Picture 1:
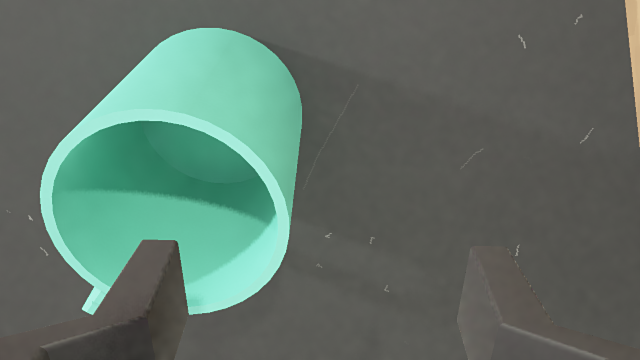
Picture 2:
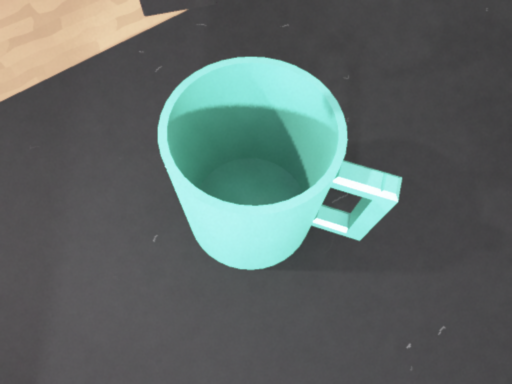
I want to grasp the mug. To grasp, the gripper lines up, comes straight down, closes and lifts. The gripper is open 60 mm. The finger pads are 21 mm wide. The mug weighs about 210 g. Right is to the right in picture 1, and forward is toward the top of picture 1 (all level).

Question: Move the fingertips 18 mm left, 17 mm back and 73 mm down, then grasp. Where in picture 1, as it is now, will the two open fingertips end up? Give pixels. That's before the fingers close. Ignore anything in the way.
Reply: (188, 178) and (360, 181)

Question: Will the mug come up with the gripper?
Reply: Yes.

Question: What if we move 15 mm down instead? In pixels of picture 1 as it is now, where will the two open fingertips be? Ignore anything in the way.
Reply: (198, 239) and (449, 243)

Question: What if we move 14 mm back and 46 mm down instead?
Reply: (225, 214) and (424, 217)

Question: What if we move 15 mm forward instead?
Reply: (174, 224) and (473, 229)

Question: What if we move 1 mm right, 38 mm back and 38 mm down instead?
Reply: (230, 292) and (423, 296)

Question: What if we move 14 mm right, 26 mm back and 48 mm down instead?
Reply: (273, 243) and (463, 247)
